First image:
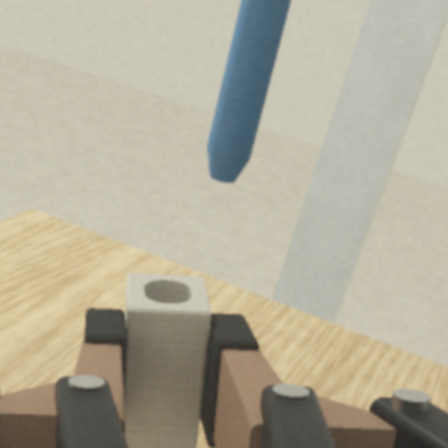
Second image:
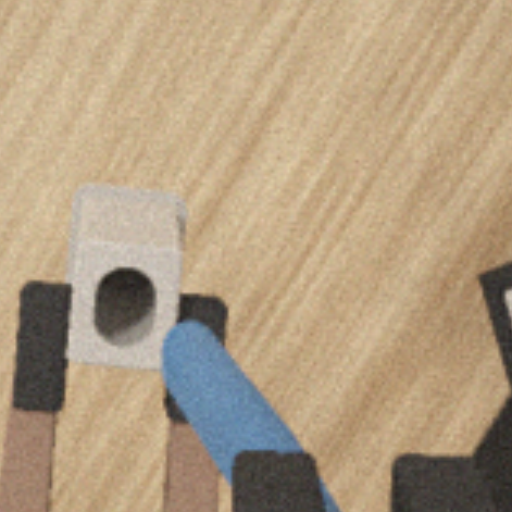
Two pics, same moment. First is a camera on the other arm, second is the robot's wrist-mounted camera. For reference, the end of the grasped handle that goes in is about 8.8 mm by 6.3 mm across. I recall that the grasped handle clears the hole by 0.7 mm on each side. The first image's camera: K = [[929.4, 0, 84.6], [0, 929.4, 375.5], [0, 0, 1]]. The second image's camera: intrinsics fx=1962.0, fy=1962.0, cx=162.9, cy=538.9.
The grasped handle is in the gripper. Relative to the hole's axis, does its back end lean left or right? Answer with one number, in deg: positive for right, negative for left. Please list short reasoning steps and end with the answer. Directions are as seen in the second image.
Leading end at (183, 350)
30 mm back along its center line: (231, 418)
If it were straight, that would be at (190, 417)
The difference has a component of 40.9 px right
At about 9.82 px/mm, that's 40.9 / 9.82 = 4.2 mm
Its back end leans asin(4.2 / 30) = 8° that way, so its leading end points left
Answer: 8
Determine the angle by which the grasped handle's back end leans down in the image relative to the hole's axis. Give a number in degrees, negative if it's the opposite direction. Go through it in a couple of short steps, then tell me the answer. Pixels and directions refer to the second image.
Leading end at (183, 350)
30 mm back along its center line: (231, 418)
If it were straight, that would be at (190, 417)
The difference has a component of 2.1 px down in the image
At about 9.51 px/mm, that's 2.1 / 9.51 = 0.2 mm
Its back end leans asin(0.2 / 30) = 0° that way
Answer: 0
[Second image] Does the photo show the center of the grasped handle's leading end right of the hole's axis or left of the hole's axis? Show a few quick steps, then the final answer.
Leading end at (183, 350), hole at (124, 307)
Gap along the axis ≈ 19.4 mm
Pushed straight in, it lands at (179, 316)
Its miss has a component of 54.2 px right
Scale that way ≈ 7.97 px/mm
Offset = 54.2 / 7.97 = 6.8 mm
Answer: right
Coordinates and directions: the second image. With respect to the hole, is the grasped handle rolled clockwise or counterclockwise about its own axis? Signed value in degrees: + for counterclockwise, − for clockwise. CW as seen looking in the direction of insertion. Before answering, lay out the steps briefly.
Across its leading end, its midline runs from (166, 351) to (199, 350)
Matched to the hole, that would run from (167, 349) to (199, 351)
So it's rolled about 5° counterclockwise
Answer: 5
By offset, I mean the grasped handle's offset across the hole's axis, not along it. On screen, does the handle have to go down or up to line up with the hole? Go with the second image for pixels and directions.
Up
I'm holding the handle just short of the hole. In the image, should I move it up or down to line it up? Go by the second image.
up
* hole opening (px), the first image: (167, 291)
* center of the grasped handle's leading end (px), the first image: (221, 177)
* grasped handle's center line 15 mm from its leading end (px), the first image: (246, 78)
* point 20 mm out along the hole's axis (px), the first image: (177, 171)
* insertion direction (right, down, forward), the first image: [-0.03, 0.88, 0.47]
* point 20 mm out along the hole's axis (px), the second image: (124, 342)
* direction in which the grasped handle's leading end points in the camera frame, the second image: [-0.16, -0.32, 0.93]
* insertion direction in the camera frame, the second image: [-0.02, -0.32, 0.95]
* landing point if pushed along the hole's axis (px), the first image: (209, 294)
